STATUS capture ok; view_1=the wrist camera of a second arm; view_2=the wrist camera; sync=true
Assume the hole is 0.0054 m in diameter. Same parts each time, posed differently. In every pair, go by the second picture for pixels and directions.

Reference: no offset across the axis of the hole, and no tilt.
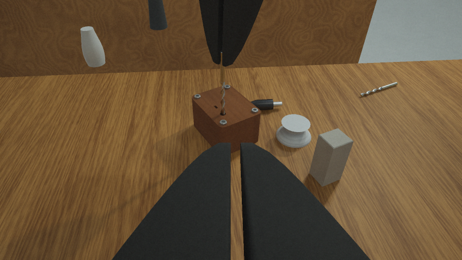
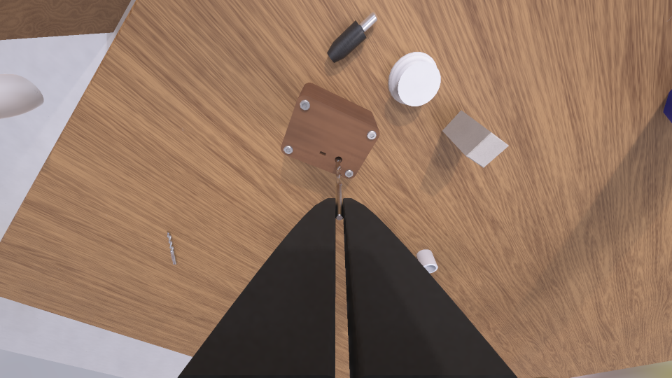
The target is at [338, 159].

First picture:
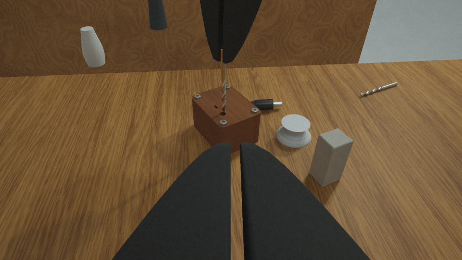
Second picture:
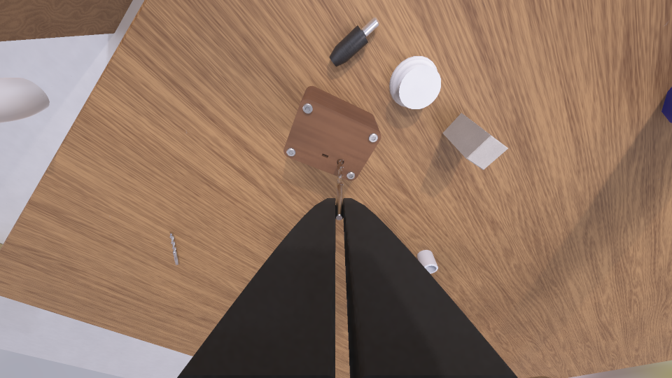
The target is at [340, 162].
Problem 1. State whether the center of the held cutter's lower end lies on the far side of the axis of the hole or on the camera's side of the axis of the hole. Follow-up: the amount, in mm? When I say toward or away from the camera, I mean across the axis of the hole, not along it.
2.5 mm to the camera's side
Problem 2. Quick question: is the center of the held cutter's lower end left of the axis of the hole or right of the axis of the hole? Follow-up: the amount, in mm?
0.1 mm right
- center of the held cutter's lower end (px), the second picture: [340, 160]
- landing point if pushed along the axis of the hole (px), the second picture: [340, 159]
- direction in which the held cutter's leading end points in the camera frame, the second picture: [0.03, -0.60, 0.80]

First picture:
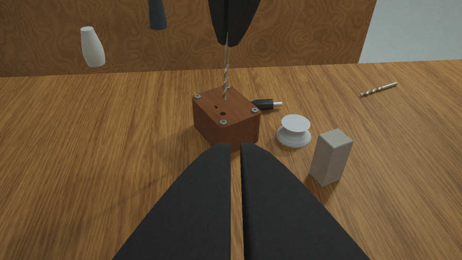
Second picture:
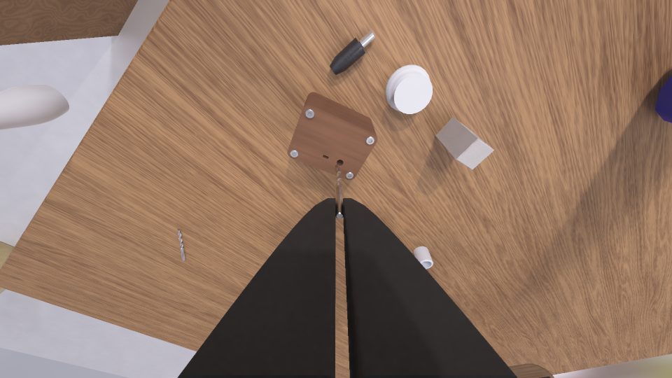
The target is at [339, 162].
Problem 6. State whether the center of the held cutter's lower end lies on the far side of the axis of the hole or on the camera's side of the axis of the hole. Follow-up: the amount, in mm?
5.0 mm to the camera's side
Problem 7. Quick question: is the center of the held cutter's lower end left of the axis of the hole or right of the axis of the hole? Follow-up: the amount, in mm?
1.6 mm left
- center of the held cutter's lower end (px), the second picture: [337, 165]
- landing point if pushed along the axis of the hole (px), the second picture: [337, 157]
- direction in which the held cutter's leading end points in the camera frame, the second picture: [-0.01, -0.52, 0.86]

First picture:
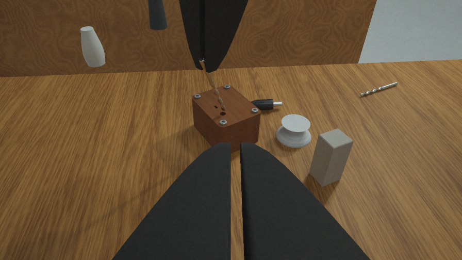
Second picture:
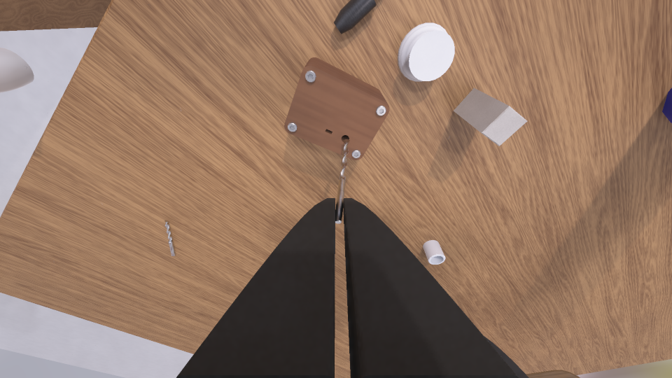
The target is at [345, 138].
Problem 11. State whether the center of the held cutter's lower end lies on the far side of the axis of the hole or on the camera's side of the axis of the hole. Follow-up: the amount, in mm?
0.6 mm to the camera's side
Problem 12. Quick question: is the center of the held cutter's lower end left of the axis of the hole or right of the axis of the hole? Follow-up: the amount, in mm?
0.9 mm right
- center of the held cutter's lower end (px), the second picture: [346, 140]
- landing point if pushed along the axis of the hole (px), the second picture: [346, 137]
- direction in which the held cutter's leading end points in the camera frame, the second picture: [0.10, -0.83, 0.54]
